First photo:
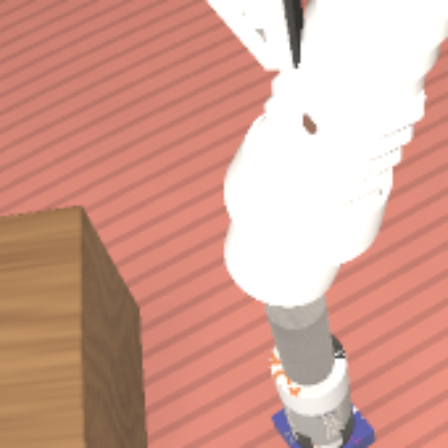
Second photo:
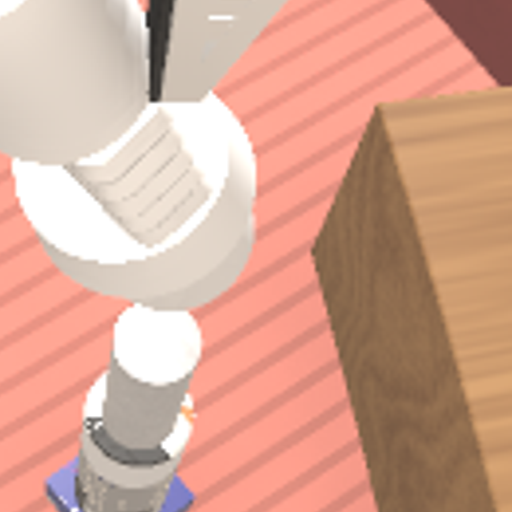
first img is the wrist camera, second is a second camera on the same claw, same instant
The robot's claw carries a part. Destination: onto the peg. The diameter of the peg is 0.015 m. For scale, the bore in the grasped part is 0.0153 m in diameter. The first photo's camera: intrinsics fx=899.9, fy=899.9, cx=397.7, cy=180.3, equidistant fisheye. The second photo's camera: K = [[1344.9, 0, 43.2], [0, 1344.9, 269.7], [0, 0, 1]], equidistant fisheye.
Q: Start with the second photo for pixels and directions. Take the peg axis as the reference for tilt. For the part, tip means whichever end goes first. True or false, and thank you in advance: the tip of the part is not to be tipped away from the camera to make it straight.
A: True
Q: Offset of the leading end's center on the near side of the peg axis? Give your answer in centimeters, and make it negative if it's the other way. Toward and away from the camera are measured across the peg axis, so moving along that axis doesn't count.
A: -0.47
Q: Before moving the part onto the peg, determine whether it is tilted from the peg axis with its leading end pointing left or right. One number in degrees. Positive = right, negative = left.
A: 16
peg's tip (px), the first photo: (294, 301)
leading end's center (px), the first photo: (280, 256)
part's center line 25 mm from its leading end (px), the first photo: (309, 185)
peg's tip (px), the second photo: (157, 341)
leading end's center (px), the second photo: (174, 233)
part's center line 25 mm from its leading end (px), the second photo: (134, 175)
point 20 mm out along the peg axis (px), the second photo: (168, 296)
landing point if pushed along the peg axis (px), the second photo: (155, 314)
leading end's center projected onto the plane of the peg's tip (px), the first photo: (294, 319)
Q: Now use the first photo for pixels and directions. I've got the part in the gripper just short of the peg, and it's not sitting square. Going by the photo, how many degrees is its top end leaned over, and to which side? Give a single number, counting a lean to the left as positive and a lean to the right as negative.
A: -19°
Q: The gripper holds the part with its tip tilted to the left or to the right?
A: The tip is tilted to the left.
